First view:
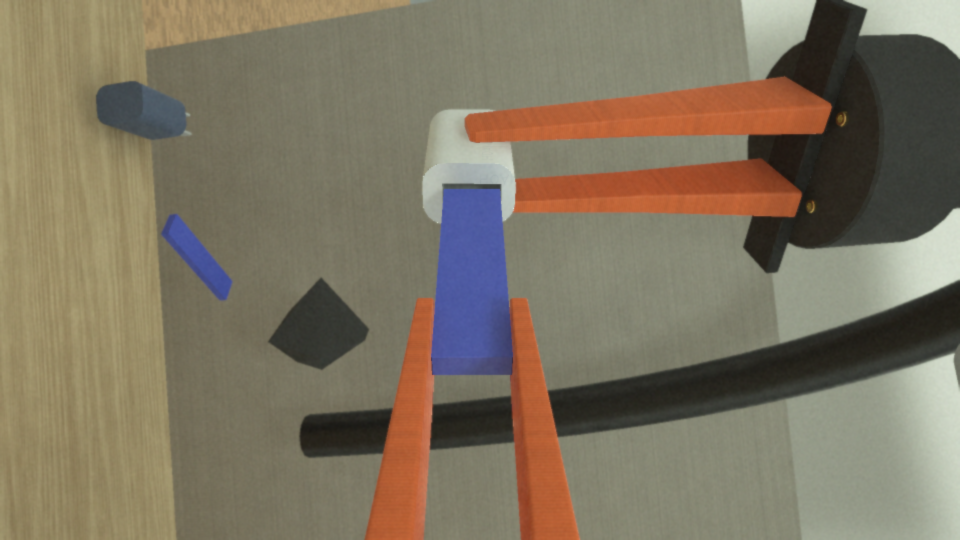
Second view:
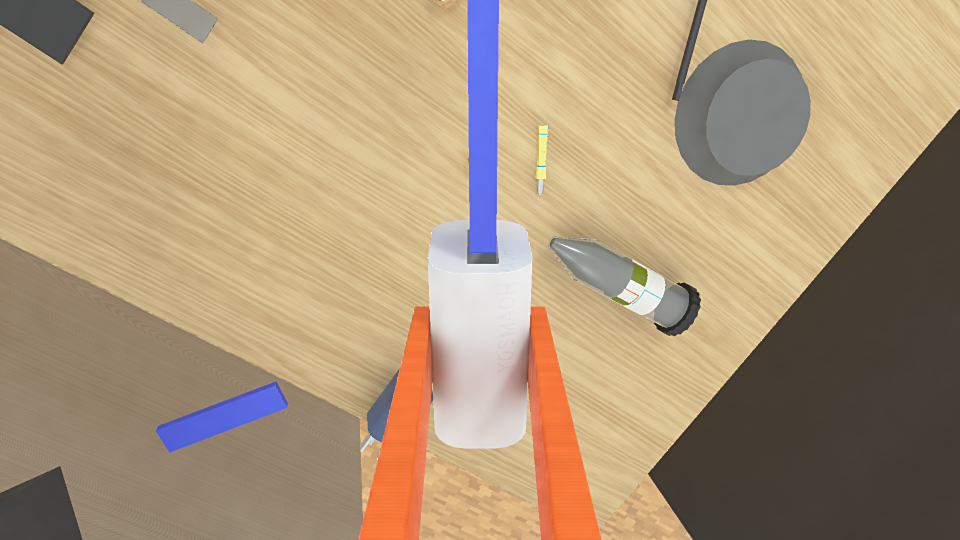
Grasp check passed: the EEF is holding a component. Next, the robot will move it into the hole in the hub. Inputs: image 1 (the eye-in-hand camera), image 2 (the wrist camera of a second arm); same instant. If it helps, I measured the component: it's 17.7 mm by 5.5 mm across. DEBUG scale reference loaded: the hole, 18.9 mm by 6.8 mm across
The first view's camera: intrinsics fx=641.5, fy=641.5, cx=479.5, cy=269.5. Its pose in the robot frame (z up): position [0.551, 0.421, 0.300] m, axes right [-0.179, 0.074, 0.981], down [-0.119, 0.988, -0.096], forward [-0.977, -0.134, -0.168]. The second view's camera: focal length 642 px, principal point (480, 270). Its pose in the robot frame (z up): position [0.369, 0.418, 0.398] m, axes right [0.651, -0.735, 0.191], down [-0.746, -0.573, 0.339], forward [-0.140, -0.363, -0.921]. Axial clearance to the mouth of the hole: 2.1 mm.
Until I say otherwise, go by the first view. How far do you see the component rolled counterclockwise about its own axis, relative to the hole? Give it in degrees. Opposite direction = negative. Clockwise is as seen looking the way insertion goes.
0
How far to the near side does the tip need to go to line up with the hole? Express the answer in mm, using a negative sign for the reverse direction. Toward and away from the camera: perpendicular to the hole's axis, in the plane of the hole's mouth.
0
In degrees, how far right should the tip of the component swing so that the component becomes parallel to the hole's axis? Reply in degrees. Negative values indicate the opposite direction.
0
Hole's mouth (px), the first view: (471, 193)
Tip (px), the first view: (471, 196)
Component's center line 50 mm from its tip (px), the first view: (472, 290)
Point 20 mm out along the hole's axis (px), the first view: (471, 225)
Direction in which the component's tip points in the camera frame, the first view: [-0.01, -0.57, 0.82]
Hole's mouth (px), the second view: (482, 245)
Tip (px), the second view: (482, 236)
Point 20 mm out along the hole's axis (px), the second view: (482, 157)
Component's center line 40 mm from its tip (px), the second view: (482, 46)
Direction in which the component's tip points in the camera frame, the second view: [0.00, 0.90, 0.43]
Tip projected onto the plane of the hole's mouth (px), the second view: (482, 245)
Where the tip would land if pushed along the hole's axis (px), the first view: (471, 193)
